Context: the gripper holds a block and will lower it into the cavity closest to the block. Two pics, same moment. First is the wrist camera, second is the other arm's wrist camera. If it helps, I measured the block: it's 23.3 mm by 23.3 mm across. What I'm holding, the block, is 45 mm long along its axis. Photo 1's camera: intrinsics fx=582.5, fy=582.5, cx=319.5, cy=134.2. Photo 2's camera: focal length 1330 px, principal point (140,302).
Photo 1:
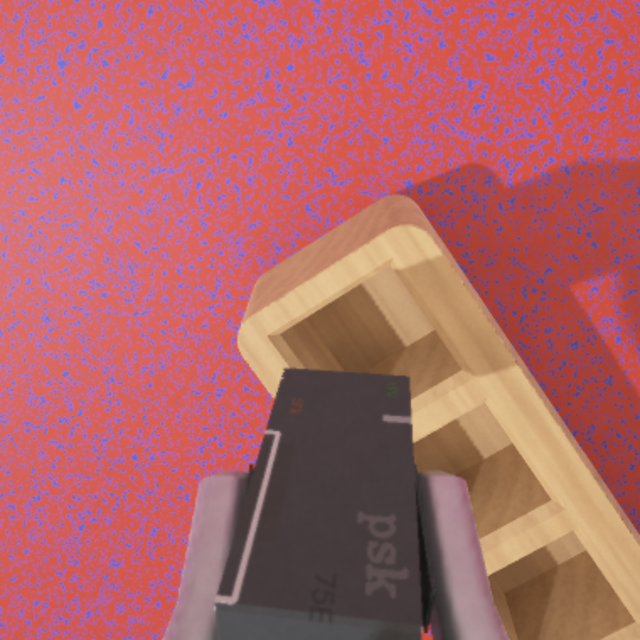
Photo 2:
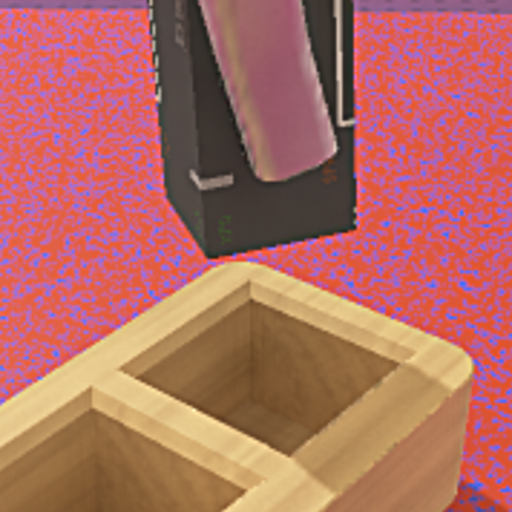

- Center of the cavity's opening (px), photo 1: (371,356)
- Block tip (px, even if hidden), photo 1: (345,424)
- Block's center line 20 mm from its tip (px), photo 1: (336,513)
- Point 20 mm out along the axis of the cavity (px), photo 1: (376,411)
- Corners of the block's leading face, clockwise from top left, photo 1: (287,368), (406,376), (403,479), (289,469)
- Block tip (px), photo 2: (257,215)
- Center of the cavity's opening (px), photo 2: (268,360)
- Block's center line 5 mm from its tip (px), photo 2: (255,186)
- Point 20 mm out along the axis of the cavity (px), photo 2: (272,254)
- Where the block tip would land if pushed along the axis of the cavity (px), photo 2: (254,340)
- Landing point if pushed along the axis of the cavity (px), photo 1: (344,357)
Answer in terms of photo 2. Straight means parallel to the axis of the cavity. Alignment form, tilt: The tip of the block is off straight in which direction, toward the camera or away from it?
The tip is off straight by 4° toward the camera.
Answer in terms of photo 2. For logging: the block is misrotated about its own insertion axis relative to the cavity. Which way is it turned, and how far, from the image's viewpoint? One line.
clockwise 34 degrees
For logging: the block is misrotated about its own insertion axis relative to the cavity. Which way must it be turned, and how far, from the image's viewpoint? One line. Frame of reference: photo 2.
counterclockwise 34 degrees
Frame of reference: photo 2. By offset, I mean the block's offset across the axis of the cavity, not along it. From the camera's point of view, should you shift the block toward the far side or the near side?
The near side
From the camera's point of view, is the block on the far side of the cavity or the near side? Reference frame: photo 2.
The far side
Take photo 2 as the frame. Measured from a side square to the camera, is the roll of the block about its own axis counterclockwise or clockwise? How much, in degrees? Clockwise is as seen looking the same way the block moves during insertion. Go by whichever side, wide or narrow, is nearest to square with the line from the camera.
17 degrees counterclockwise
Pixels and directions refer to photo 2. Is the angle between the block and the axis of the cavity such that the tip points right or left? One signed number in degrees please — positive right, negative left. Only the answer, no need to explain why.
4
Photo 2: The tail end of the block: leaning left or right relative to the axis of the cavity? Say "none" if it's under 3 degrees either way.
Left
